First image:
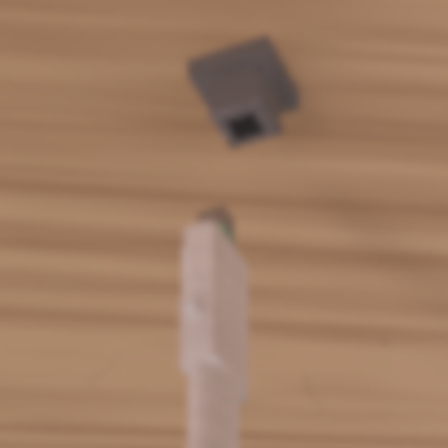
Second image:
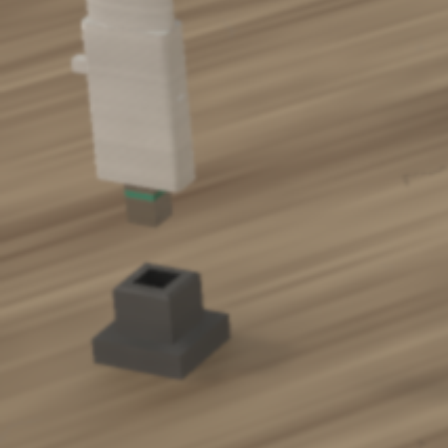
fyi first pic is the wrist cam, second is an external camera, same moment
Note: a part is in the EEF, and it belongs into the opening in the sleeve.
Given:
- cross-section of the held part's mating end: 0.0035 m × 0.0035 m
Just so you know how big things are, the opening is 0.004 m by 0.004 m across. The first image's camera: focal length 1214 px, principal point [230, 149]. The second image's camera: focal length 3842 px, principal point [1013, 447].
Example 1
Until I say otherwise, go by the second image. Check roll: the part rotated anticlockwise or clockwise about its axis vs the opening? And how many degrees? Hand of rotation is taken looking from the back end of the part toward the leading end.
Hard to tell from this view: somewhere between 5.0° clockwise and 25.0° anticlockwise. A closer look or another angle would help.
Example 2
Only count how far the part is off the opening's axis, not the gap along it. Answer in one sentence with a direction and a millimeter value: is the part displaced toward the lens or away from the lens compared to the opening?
It is displaced 6.1 mm toward the lens.
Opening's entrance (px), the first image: [245, 126]
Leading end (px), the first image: [216, 216]
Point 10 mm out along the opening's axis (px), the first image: [245, 188]
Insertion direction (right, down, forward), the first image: [0.00, -0.74, 0.67]
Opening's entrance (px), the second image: [156, 278]
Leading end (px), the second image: [150, 219]
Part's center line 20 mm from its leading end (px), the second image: [134, 49]
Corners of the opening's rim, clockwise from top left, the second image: [131, 283], [149, 268], [181, 274], [163, 289]
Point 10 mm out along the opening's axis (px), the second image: [149, 197]
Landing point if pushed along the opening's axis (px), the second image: [157, 302]
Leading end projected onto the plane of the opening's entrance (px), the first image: [217, 153]
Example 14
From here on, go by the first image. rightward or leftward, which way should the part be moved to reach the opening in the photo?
rightward
